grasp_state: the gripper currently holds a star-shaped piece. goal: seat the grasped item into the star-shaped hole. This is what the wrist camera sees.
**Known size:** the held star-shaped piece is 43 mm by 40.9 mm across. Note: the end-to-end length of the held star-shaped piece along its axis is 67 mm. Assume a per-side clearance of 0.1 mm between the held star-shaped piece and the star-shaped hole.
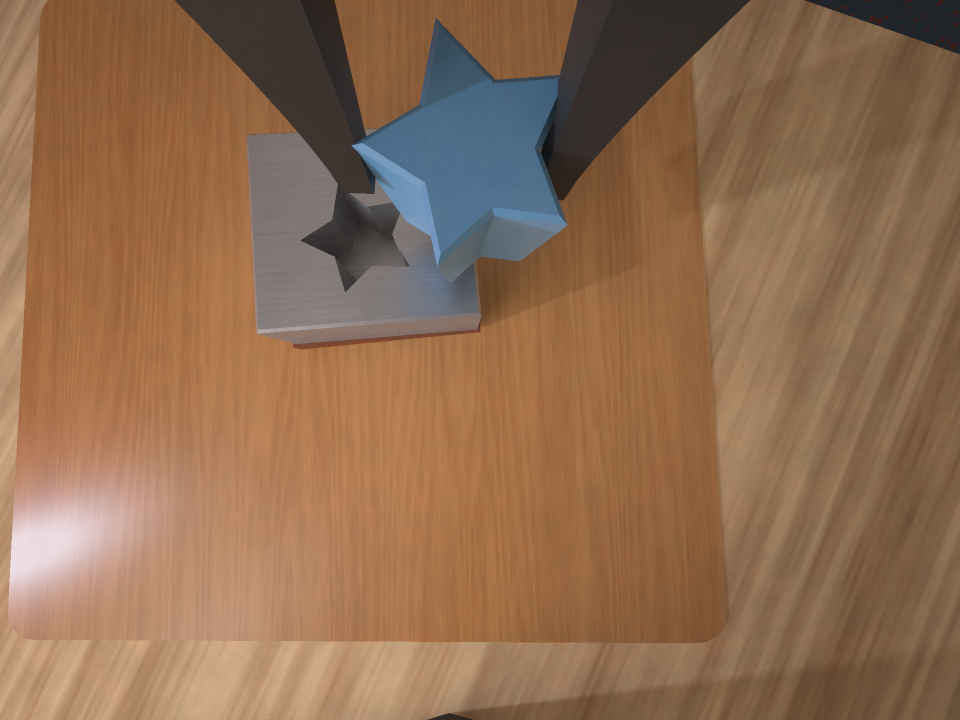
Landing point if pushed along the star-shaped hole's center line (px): (468, 238)
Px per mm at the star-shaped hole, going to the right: 2.6
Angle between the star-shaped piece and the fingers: 23°
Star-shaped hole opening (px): (359, 236)
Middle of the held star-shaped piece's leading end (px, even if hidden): (469, 222)
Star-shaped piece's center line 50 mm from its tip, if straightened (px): (475, 126)

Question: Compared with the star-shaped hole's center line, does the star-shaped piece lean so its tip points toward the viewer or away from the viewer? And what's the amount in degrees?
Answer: Away, 12°

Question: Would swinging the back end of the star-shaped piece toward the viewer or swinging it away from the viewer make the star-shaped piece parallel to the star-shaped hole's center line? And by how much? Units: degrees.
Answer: Away, 12°
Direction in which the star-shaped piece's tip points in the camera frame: [-0.04, -0.15, 0.99]

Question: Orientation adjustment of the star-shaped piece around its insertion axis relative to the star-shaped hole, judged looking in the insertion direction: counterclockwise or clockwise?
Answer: counterclockwise

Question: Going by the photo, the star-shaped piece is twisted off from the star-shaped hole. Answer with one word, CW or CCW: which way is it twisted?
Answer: CW

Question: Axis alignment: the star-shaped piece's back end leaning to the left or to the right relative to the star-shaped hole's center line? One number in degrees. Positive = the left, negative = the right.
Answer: 5
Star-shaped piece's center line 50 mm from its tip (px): (472, 177)
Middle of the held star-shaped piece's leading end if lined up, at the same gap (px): (349, 221)
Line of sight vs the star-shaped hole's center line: 26°
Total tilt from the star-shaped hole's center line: 13°
